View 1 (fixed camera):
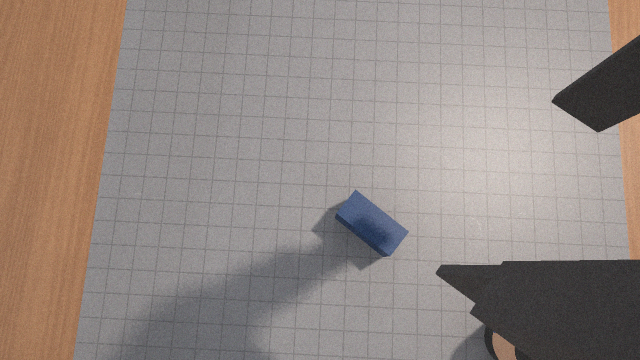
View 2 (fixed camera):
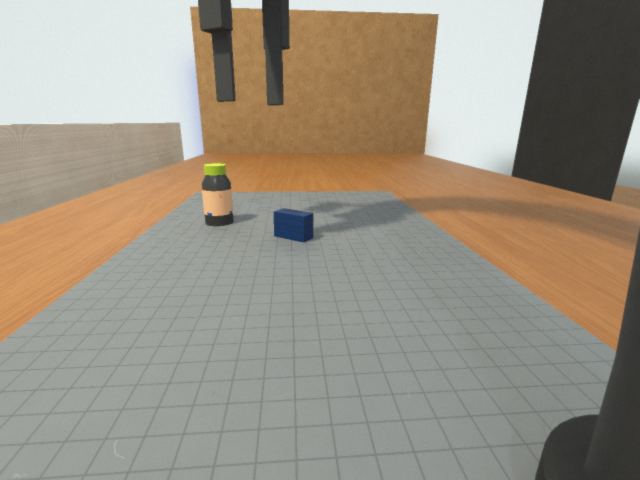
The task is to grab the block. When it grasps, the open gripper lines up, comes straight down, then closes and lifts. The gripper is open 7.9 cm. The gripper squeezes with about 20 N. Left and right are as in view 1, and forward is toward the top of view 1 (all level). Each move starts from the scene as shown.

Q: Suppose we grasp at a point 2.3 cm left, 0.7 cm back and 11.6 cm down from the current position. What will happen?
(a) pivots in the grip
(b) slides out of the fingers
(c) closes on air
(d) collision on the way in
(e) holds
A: c

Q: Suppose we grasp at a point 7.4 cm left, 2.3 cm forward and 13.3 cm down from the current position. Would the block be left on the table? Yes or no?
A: Yes

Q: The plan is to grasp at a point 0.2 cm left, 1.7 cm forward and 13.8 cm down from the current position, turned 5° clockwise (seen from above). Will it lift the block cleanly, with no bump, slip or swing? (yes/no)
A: no
